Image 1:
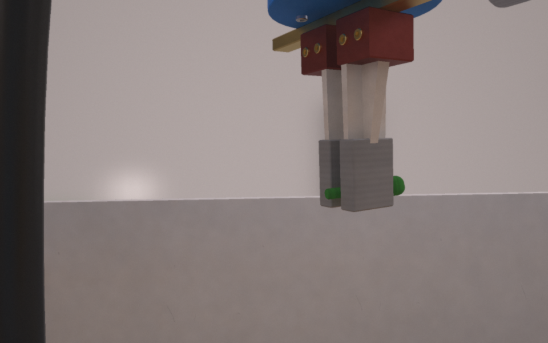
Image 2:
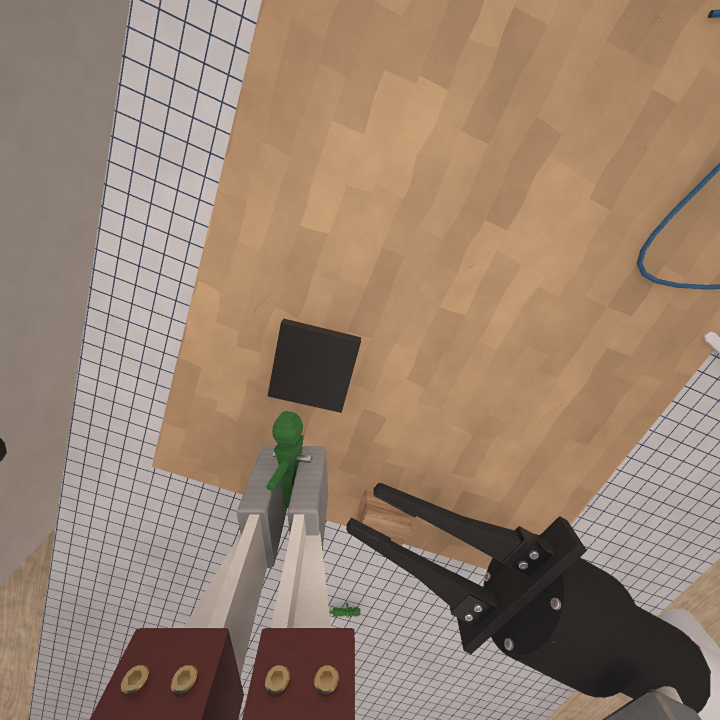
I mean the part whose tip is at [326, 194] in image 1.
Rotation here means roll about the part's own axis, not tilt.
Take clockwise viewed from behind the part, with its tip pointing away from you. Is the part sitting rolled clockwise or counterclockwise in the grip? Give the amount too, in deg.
13° clockwise
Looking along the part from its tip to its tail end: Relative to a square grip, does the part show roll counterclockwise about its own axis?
Yes
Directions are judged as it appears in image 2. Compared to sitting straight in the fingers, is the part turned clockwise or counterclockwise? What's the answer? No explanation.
Clockwise
